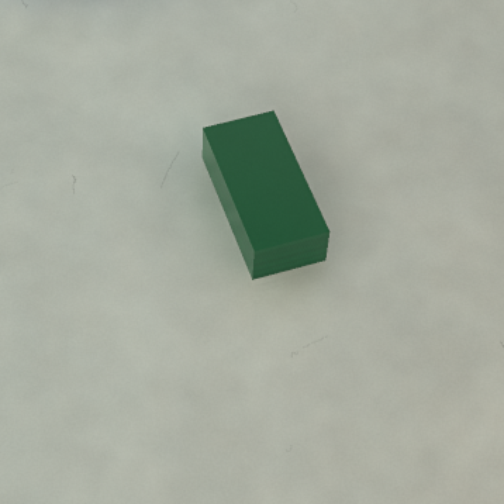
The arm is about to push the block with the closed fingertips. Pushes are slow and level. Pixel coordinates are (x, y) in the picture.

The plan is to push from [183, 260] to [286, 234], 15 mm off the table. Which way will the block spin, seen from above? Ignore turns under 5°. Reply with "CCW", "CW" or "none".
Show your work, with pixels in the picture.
In the picture, it goes mostly right.
The center of mass is at [263, 193]. Projected to the push's height, it's at [263, 185].
The push's line passes below the center of mass.
Pushing right, below the center of mass, turns it counterclockwise.
Answer: CCW
